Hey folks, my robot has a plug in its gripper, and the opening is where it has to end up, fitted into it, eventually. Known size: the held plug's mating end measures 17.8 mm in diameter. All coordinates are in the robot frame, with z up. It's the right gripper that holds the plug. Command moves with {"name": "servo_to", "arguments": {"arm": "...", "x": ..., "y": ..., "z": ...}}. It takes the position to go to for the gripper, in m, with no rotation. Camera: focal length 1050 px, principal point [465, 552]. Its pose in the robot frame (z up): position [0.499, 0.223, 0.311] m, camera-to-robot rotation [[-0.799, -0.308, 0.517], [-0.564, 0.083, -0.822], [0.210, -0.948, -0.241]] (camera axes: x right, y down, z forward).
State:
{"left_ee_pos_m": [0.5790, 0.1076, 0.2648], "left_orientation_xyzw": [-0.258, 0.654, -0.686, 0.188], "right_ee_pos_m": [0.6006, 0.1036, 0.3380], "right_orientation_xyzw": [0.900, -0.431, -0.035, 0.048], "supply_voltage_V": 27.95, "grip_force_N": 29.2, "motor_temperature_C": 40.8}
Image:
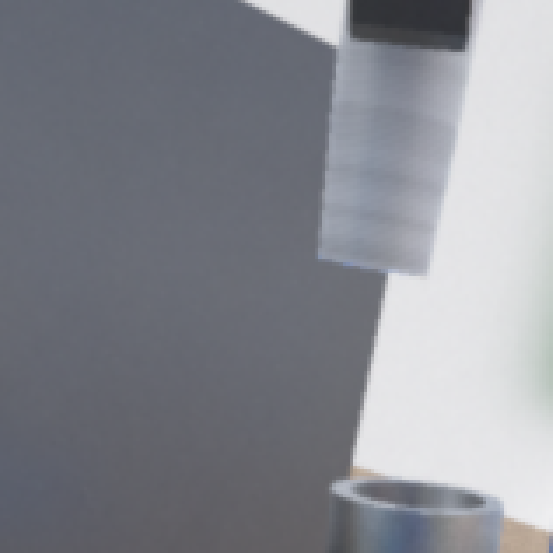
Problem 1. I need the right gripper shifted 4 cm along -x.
{"name": "servo_to", "arguments": {"arm": "right", "x": 0.5606, "y": 0.1036, "z": 0.3380}}
